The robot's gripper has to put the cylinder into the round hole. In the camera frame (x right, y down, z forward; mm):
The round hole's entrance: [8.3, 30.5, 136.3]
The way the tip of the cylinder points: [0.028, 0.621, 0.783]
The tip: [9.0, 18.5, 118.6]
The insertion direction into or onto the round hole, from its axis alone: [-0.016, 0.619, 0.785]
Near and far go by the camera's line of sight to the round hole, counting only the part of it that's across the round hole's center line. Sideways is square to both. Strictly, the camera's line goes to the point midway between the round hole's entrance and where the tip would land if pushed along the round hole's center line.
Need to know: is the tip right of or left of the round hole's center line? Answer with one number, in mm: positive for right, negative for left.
1
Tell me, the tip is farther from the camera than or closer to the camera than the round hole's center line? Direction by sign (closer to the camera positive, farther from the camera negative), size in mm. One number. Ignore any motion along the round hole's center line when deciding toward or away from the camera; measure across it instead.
1
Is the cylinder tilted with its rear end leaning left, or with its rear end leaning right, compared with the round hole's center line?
Left
